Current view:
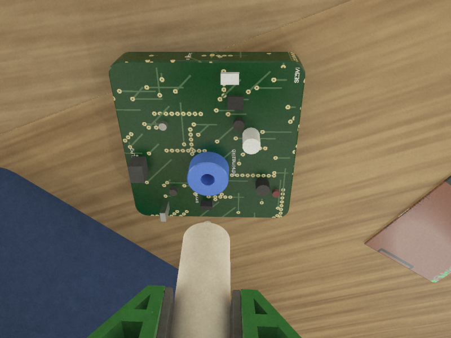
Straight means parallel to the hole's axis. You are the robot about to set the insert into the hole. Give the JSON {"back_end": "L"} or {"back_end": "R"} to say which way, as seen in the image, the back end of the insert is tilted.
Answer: {"back_end": "R"}
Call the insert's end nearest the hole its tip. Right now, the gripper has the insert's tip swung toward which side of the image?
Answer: Left
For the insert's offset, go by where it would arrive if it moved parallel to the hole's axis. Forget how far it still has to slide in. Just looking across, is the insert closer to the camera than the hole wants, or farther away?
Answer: closer
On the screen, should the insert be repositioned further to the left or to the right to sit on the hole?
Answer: It should be repositioned further to the left.
